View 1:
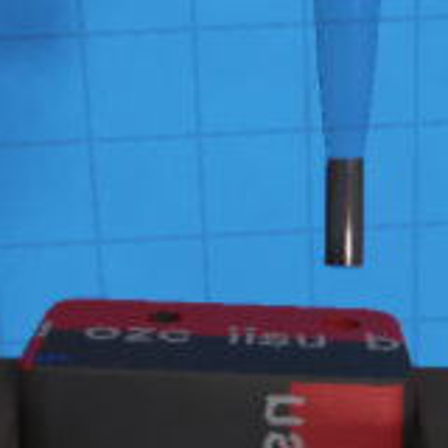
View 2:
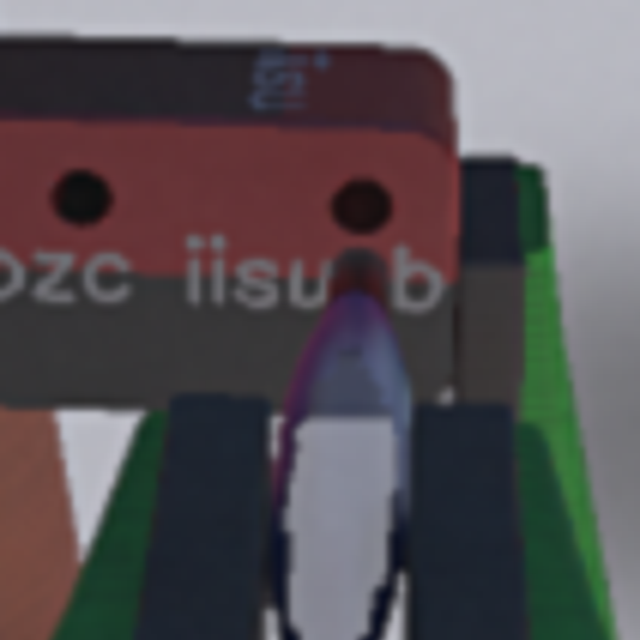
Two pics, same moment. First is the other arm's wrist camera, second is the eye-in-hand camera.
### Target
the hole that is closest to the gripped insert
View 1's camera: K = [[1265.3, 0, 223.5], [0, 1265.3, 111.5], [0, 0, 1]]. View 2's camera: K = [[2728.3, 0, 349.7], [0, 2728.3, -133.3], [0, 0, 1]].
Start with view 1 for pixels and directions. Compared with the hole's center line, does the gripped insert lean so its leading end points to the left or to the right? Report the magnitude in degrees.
Right, 2°

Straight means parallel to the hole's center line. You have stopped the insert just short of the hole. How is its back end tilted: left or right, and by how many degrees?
Left, 2°

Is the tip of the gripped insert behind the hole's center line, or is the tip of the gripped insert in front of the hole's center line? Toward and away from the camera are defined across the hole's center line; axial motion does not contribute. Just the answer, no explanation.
In front

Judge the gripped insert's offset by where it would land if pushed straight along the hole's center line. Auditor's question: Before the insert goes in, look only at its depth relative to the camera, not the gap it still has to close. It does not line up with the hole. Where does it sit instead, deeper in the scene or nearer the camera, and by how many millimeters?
Nearer the camera, 1.9 mm

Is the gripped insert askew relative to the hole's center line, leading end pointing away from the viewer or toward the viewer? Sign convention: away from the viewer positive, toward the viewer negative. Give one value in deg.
-13
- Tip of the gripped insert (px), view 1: (343, 266)
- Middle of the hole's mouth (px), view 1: (340, 323)
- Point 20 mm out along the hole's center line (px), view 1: (347, 165)
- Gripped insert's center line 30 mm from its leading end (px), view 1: (347, 22)
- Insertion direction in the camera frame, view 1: [-0.03, 0.99, 0.15]
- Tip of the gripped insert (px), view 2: (359, 275)
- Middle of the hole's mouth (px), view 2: (361, 206)
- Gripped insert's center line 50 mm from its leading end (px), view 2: (341, 500)
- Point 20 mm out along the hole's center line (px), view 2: (358, 331)
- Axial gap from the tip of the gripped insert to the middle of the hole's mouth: 7.9 mm
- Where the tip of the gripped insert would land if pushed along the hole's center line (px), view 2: (360, 228)
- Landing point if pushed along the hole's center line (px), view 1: (341, 328)
